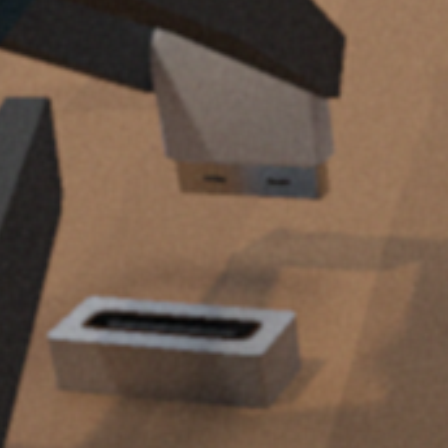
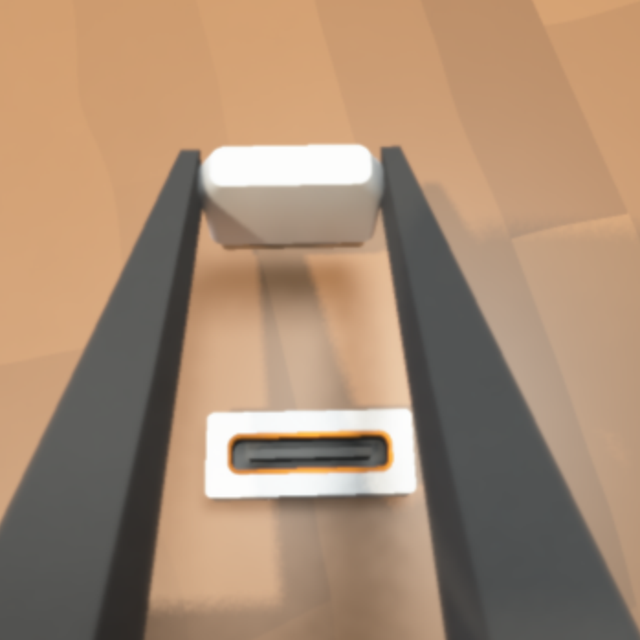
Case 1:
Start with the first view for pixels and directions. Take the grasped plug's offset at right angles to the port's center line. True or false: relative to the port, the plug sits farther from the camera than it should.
True
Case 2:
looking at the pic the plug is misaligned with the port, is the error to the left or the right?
to the right
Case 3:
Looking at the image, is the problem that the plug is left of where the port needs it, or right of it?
It's right of it.
